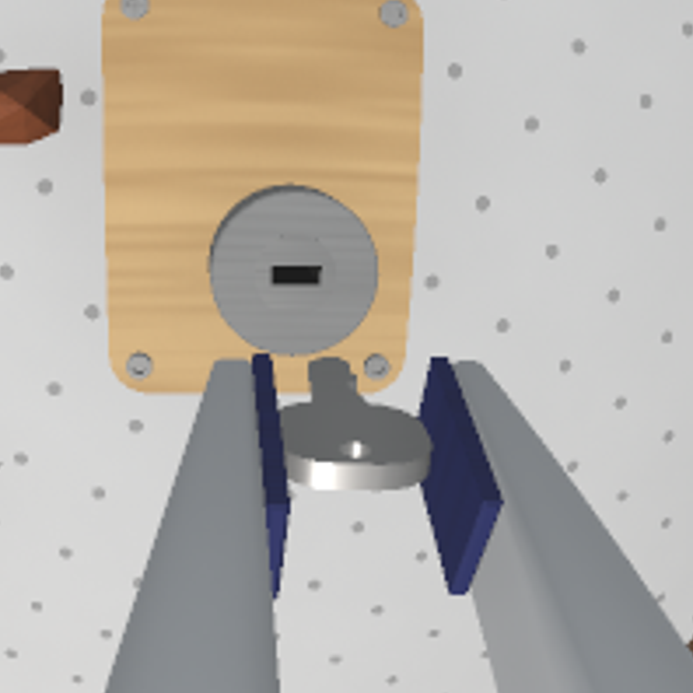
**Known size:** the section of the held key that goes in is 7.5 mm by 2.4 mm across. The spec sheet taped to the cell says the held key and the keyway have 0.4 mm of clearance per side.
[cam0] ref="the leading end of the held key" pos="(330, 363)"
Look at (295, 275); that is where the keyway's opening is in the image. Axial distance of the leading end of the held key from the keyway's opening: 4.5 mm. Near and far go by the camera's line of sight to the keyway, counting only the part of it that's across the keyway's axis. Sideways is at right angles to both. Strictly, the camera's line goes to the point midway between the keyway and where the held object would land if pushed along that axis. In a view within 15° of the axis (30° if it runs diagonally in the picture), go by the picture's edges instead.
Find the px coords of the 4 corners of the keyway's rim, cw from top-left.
(270, 265), (321, 266), (320, 285), (270, 284)
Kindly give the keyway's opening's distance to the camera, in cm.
13.3 cm
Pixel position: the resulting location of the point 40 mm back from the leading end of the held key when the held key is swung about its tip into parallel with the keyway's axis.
(384, 469)
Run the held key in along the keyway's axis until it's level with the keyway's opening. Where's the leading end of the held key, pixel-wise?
(325, 355)
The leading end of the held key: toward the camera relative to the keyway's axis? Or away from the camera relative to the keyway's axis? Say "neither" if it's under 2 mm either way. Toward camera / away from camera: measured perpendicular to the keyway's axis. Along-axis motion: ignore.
Away
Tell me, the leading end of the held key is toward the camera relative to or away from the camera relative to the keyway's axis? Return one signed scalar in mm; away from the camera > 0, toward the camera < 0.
+15
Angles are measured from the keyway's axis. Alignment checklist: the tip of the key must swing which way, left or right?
left
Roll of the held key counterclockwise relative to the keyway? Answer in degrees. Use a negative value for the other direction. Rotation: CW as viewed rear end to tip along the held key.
0
